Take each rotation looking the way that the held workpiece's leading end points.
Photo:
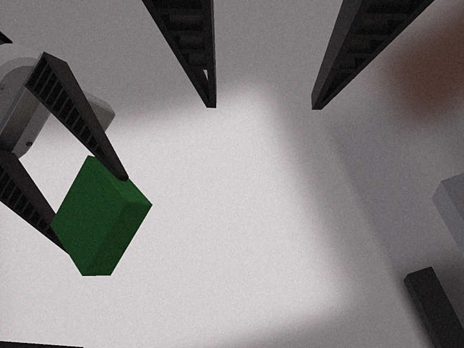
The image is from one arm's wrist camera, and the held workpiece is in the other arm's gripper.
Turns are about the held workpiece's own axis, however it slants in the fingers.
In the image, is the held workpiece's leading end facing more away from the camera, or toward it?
Toward
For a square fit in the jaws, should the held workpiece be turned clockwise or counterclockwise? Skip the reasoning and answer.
Counterclockwise
